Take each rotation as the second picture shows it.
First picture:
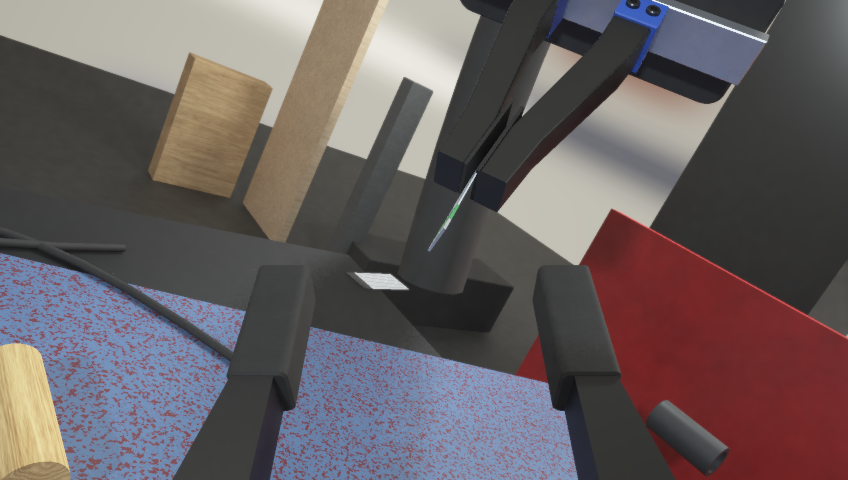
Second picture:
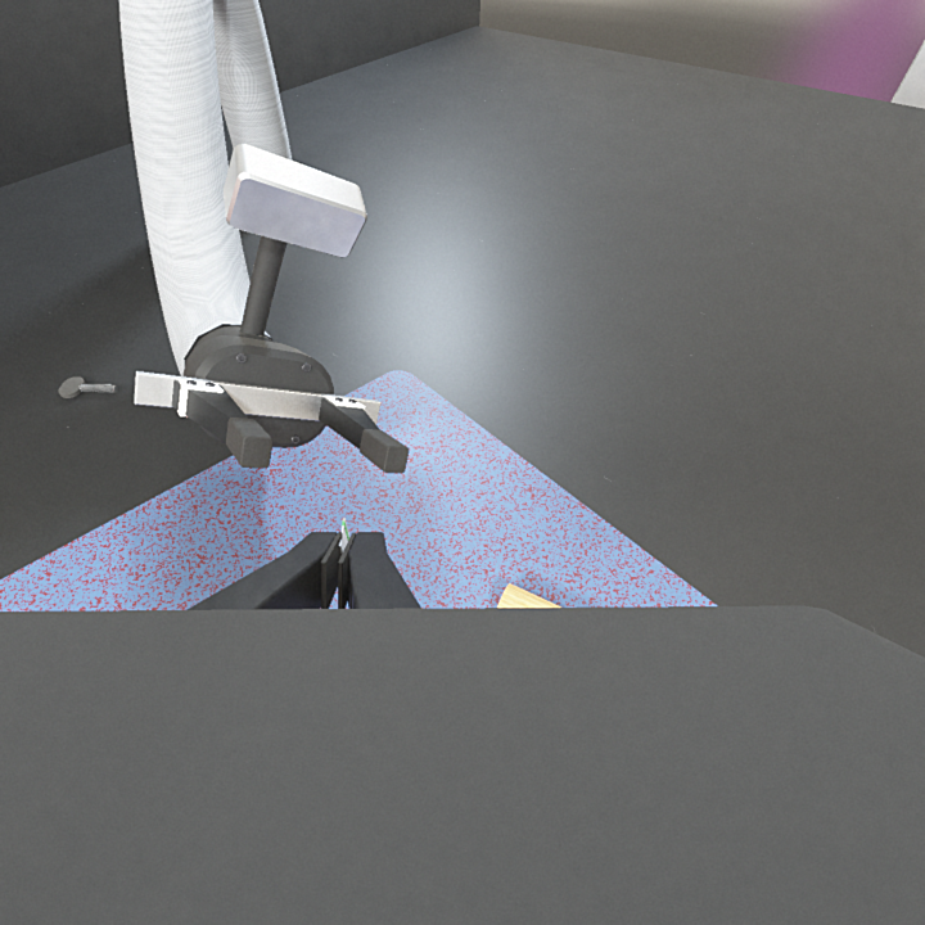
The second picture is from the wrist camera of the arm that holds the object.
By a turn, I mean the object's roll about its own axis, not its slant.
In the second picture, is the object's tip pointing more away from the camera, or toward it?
Away

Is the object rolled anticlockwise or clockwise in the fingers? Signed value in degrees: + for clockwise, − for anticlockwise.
-14

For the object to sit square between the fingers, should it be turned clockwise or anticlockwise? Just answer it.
Clockwise
